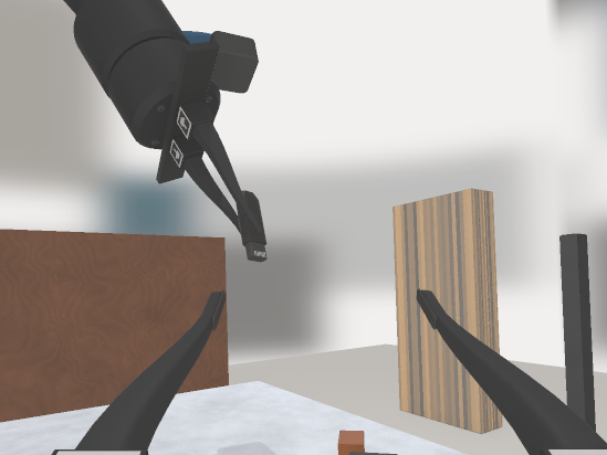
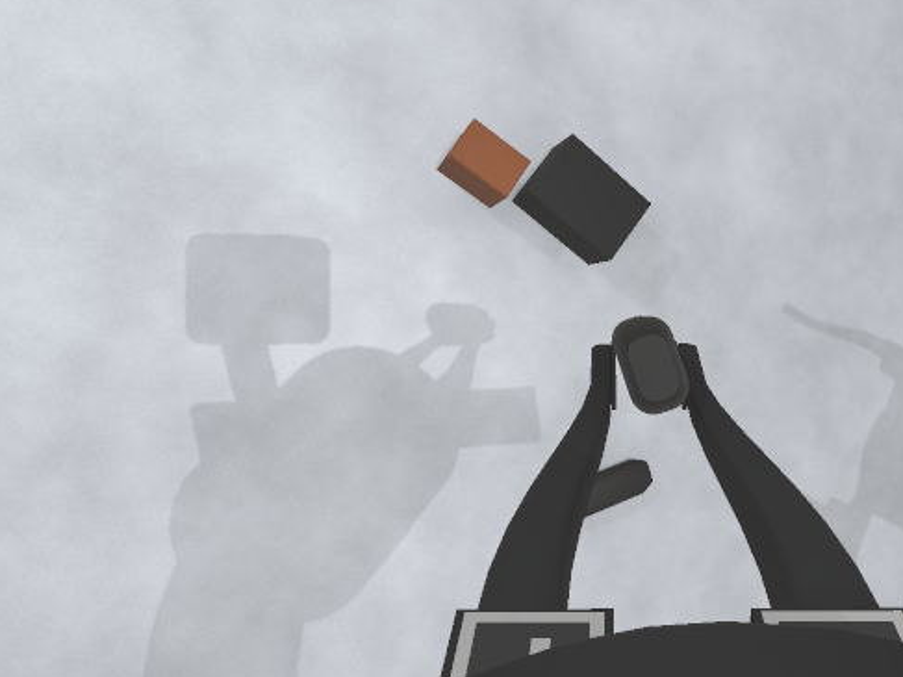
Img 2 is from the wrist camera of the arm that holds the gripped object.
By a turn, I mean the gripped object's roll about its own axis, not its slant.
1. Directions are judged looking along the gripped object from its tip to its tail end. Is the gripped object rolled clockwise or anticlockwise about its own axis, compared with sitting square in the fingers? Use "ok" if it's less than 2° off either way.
clockwise
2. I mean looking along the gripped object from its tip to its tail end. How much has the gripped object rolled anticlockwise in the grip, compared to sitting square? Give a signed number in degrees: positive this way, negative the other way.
-18
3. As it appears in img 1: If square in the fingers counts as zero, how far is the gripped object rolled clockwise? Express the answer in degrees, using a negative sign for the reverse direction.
18
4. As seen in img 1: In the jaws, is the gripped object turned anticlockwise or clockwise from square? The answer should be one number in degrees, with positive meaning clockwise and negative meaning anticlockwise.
18
